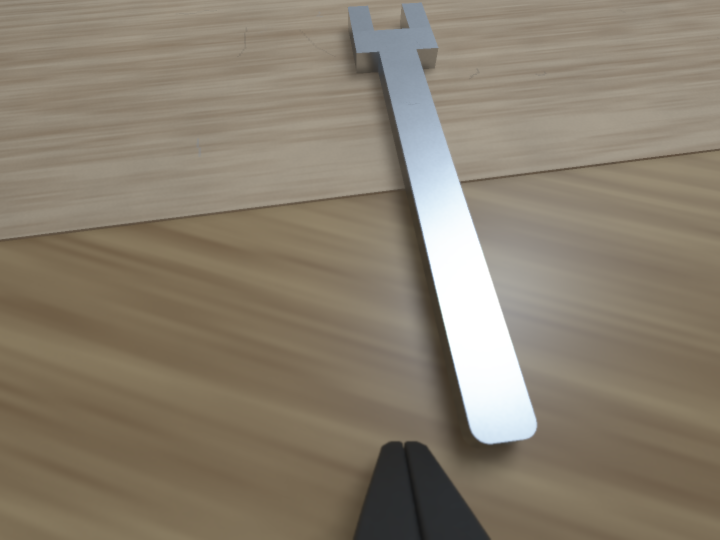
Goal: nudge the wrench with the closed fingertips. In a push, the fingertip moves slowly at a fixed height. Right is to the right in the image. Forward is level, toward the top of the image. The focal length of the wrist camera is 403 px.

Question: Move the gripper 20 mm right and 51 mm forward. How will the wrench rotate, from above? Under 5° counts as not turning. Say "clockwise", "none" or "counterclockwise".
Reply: counterclockwise

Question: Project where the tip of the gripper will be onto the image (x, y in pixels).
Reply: (462, 249)

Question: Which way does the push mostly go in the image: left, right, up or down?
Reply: up

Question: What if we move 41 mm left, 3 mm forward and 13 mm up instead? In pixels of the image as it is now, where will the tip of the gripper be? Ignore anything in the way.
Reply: (198, 423)

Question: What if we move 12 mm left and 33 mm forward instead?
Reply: (351, 307)

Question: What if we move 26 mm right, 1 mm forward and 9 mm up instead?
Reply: (536, 438)
